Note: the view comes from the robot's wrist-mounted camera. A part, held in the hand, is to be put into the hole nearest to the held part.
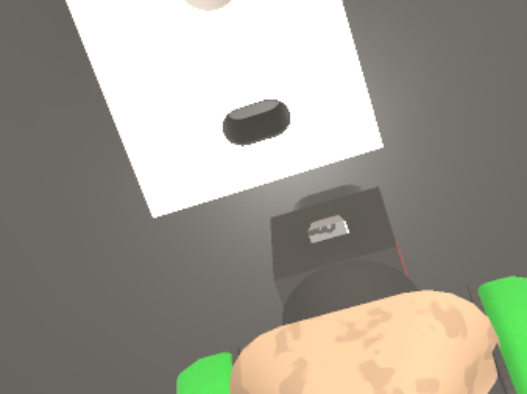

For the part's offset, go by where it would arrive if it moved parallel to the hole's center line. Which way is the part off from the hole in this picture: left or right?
right
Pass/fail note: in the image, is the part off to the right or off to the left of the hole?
Off to the right
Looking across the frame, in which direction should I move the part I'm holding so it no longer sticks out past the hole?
To the left.
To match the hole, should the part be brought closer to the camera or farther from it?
Farther
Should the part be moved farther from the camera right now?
Yes
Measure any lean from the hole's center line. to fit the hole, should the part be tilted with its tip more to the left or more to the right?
left
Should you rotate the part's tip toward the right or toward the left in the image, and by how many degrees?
Toward the left, 3°
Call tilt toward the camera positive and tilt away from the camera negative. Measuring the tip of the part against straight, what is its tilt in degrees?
-4°
